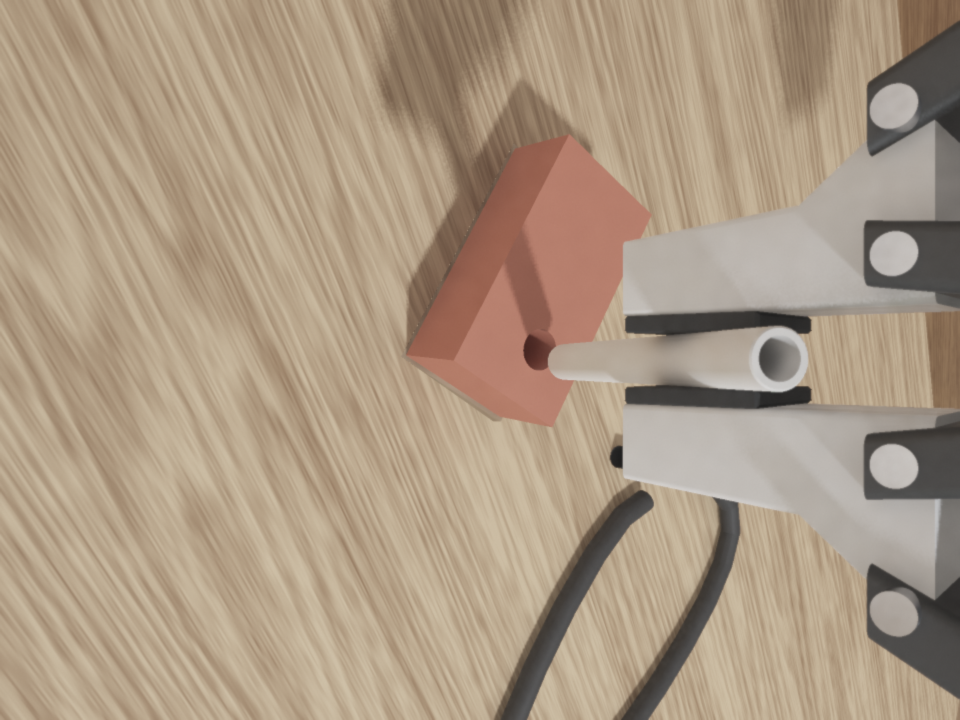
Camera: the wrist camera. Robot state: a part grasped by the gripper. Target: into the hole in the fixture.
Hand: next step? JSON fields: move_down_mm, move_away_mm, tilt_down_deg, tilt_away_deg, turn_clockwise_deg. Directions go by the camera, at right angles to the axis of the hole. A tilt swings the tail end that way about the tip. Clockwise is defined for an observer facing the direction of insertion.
{"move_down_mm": -2.0, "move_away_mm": 0.3, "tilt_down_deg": 2, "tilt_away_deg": 23, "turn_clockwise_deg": 0}
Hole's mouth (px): (539, 349)
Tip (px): (564, 361)
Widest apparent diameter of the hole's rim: 42 px
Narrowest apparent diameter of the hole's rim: 33 px
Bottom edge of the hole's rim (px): (538, 370)
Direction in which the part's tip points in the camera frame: [-0.20, 0.01, 0.98]
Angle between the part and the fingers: 37.0 degrees
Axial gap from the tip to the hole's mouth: 8.8 mm
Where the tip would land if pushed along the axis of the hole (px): (537, 359)
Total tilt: 22.6 degrees
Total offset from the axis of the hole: 2.0 mm
